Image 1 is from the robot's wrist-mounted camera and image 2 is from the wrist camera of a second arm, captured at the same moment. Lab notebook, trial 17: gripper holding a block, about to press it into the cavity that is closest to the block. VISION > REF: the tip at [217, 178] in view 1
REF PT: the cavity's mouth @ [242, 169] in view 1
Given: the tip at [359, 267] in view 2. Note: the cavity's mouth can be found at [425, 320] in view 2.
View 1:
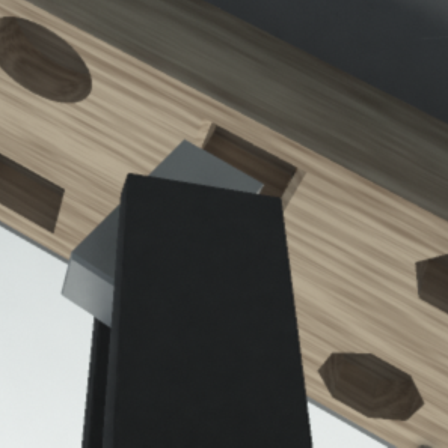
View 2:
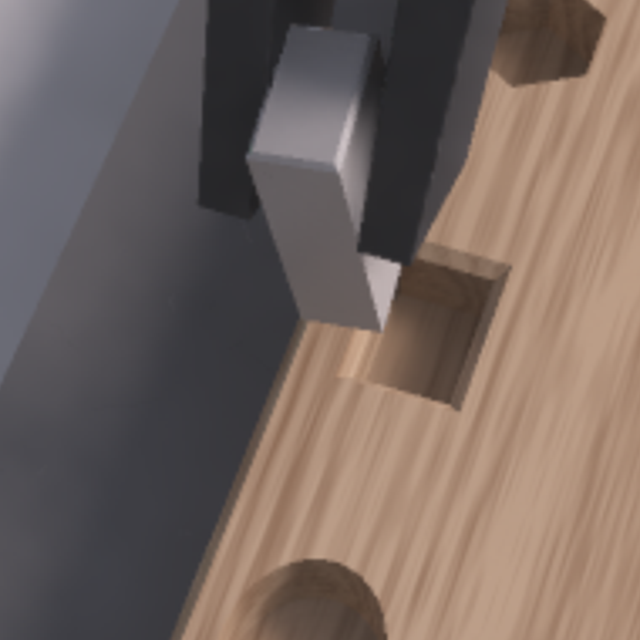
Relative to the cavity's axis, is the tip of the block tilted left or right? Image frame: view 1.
right
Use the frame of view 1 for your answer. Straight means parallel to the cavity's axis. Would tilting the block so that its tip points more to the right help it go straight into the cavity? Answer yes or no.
no
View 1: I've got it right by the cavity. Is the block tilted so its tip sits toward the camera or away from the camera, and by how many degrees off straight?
Tip away from the camera, 6°
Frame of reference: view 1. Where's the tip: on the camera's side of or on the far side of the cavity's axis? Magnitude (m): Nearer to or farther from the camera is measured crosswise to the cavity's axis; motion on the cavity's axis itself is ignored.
0.0069 m to the camera's side
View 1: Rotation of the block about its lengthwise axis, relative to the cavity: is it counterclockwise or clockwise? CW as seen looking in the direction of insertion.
counterclockwise
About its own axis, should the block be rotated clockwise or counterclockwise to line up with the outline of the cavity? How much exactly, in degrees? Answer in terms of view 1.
4 deg clockwise
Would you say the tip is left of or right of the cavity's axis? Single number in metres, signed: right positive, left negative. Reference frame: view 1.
-0.0029
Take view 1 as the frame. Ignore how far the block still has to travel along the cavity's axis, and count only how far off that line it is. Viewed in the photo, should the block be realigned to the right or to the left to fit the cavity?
Right
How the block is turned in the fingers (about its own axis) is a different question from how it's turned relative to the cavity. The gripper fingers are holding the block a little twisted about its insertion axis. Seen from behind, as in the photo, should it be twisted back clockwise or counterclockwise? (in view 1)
Clockwise
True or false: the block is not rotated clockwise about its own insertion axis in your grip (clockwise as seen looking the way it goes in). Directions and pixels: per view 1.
True
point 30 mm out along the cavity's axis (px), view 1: [173, 291]
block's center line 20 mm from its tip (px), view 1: [157, 247]
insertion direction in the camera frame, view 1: [0.41, -0.56, 0.72]
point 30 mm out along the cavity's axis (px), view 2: [436, 162]
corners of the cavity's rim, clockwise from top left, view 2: [400, 245], [495, 272], [450, 398], [353, 369]
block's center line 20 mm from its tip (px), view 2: [332, 169]
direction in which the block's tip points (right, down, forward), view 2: [0.11, 0.33, 0.94]
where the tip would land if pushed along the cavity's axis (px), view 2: [359, 321]
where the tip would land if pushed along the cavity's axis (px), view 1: [241, 138]
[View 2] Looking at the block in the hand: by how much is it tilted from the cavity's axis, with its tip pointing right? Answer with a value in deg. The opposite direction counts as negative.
8
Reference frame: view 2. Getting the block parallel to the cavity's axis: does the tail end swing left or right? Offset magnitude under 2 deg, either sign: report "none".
right
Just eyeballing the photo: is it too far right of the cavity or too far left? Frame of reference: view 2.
It's too far left.
